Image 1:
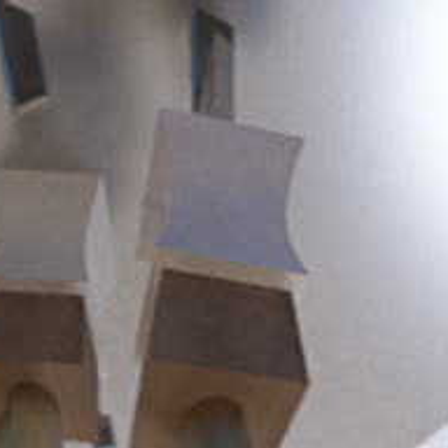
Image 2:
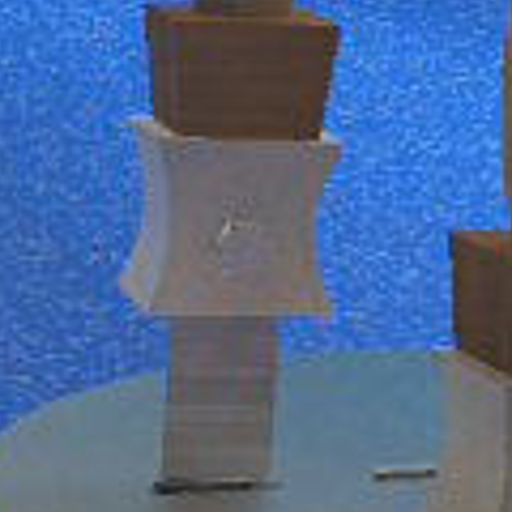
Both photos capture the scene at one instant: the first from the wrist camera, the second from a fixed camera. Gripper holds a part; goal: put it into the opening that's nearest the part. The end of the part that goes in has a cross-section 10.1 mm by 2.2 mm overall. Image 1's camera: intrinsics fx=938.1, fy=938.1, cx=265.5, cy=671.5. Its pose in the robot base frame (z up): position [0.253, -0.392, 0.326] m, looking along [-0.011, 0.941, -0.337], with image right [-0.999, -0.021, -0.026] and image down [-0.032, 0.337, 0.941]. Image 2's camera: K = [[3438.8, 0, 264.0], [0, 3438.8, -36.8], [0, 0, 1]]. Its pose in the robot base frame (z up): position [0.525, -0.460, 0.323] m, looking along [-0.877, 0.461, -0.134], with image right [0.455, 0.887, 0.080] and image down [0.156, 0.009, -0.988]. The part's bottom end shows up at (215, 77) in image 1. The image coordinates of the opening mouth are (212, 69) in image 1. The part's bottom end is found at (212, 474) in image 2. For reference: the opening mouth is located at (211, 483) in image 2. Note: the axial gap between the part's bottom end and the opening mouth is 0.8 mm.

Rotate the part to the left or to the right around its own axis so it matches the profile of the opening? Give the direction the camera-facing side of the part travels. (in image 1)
Left
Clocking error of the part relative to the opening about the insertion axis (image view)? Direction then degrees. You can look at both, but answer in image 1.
CW 12.4 deg
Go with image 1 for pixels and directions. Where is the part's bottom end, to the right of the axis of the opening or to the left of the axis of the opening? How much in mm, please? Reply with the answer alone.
Right, 0.4 mm
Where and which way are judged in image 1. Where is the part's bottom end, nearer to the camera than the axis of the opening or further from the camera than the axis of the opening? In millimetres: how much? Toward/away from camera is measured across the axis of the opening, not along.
Further, 0.2 mm
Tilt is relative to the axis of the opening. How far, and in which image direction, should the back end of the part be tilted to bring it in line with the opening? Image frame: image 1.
2.2° to the left
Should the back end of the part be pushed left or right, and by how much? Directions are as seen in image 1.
Left, 2.2°
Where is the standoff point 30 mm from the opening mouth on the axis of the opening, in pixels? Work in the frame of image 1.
(197, 307)
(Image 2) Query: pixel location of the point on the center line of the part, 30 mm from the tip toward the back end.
(233, 143)
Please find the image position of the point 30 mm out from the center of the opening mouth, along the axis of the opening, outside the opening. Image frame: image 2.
(237, 155)
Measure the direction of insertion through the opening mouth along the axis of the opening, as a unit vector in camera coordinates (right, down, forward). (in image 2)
[-0.08, 0.99, 0.13]
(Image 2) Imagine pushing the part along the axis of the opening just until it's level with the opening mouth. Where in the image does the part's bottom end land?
(211, 482)
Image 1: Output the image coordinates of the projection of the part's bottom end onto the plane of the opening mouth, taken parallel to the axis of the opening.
(215, 72)
